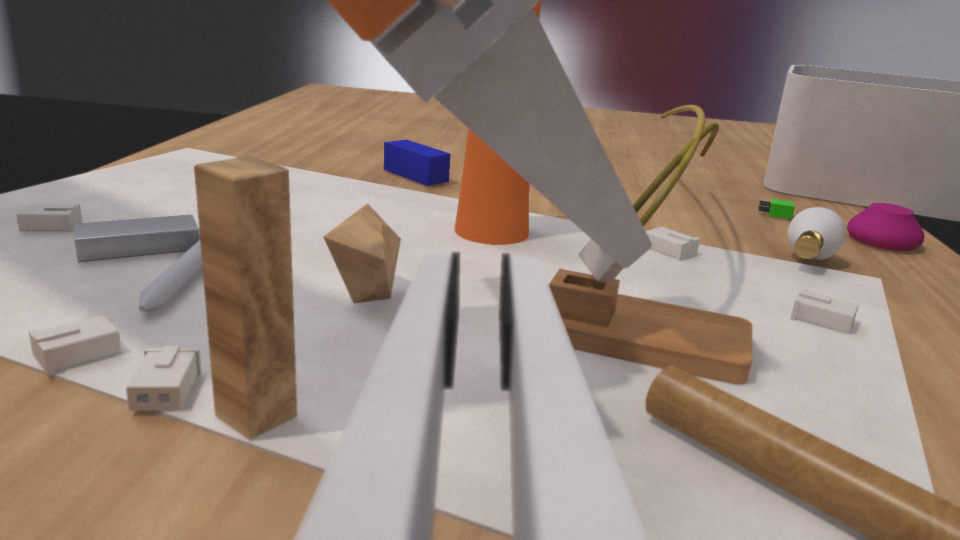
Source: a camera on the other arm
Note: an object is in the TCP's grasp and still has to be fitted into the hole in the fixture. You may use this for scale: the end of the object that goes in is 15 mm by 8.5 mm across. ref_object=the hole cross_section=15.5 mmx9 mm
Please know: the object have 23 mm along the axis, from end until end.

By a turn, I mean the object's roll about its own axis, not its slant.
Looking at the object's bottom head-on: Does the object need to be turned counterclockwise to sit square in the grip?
yes
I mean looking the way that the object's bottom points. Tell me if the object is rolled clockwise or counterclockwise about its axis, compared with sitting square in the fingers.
counterclockwise
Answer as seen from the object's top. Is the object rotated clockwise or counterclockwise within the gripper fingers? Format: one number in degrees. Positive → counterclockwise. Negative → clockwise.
20
